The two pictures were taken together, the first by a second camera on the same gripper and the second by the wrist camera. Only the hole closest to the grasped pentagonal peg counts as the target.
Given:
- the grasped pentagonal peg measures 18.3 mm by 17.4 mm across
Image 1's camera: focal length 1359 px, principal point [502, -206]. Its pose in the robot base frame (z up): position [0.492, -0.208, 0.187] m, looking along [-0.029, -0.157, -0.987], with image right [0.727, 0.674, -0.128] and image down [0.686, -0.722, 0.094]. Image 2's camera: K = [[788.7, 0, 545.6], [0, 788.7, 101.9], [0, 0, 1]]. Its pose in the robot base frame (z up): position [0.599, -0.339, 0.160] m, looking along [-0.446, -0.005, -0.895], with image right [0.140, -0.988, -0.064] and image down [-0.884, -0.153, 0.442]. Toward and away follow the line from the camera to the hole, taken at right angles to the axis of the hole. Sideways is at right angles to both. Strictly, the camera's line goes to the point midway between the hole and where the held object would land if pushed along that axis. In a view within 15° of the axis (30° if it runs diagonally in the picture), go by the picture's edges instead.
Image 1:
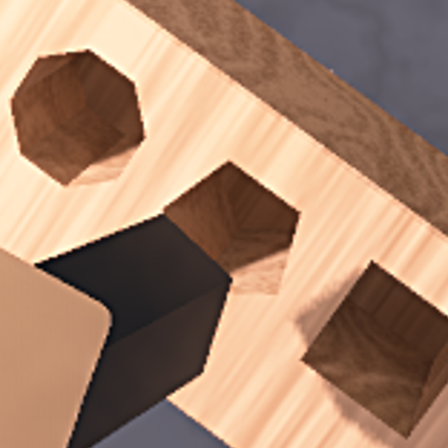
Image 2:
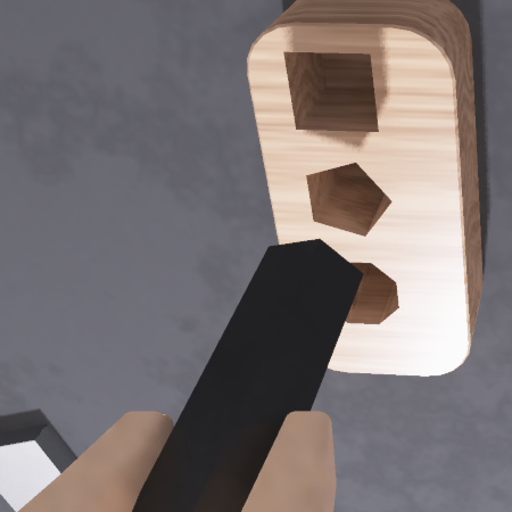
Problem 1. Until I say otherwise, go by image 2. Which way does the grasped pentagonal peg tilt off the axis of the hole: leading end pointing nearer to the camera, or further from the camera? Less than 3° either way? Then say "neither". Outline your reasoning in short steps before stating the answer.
Leading end at [315, 269]
30 mm back along its center line: [248, 416]
If it were straight, that would be at [252, 390]
The difference has a component of 30.0 px further from the camera
At about 4.38 px/mm, that's 30.0 / 4.38 = 6.8 mm
Its rear end leans asin(6.8 / 30) = 13° that way, so its leading end points nearer to the camera
Answer: Nearer

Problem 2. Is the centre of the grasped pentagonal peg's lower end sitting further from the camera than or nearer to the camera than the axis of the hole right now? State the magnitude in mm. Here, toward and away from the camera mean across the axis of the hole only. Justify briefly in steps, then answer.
Image 2: leading end at [315, 269], hole at [346, 200]
Image 1: leading end at [160, 298], hole at [232, 233]
Let g be the gap along the axis, d the offset away from image 2's camera, and s the offset to the right in image 2
s ≈ 0.8 mm
In image 2 it looks 14.1 mm out along the axis: 0.61 g + 0.79 d = 14.1
In image 1 it looks 10.3 mm out along the axis: 0.49 g - 0.38 d + 0.79 s = 10.3
Solving: g = 21.0 mm, d = 1.6 mm
Answer: 1.6 mm further

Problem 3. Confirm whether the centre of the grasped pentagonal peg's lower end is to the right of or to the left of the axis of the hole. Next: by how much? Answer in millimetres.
0.8 mm right
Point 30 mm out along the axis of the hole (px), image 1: [142, 347]
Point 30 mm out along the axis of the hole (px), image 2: [298, 292]
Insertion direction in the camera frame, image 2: [0.06, -0.44, 0.89]
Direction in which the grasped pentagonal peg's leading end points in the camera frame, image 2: [0.13, -0.63, 0.77]
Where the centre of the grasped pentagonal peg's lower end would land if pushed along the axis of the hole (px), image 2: [347, 207]
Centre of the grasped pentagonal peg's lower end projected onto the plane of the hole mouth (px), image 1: [221, 224]

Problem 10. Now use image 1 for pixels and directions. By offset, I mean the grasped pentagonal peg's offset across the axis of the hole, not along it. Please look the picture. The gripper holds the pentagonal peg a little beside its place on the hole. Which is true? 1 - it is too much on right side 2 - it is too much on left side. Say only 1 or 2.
2

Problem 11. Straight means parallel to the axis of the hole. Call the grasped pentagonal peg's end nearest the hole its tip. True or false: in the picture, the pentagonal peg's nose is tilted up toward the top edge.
False
